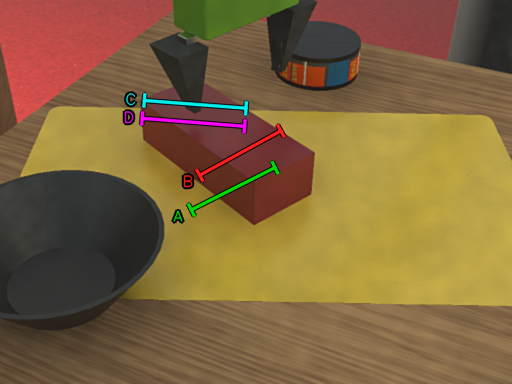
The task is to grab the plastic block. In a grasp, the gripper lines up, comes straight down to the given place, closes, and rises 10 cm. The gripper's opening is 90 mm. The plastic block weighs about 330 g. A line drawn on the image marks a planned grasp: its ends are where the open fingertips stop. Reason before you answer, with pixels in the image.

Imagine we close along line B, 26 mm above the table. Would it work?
Open fingertips: (199, 175) and (280, 130)
Way in: clear.
The fingers overlap it by 15 mm from their tips.
Width at the pads: 60 mm
Once gripped, the pads press on it about 5° from head-on.
Weight: about 330 g
Center of mass: (223, 145), 23 mm horizontally from the middle of where it's gripped
The pads can hold that.
Answer: Yes.
